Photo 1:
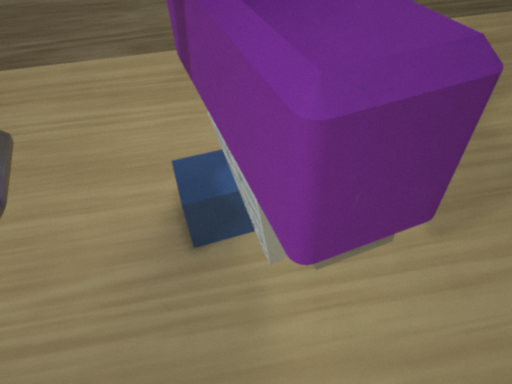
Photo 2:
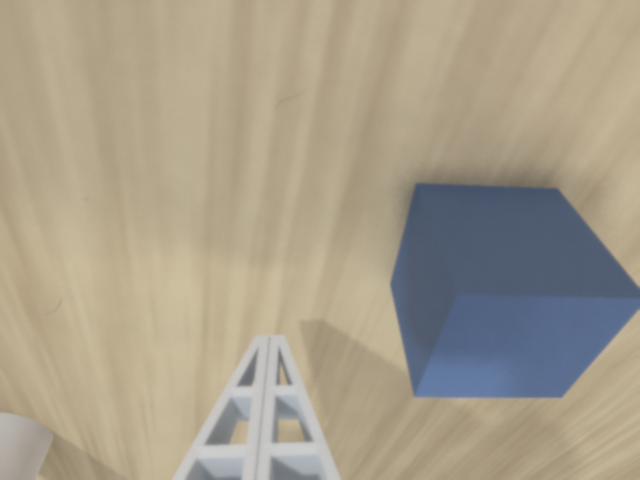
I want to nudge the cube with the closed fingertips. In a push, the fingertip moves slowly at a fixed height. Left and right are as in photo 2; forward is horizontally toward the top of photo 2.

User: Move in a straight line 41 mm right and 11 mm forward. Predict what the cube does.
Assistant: It slides along with almost no turn.

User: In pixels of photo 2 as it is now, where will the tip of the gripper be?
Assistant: (449, 307)

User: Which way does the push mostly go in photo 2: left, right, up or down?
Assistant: right
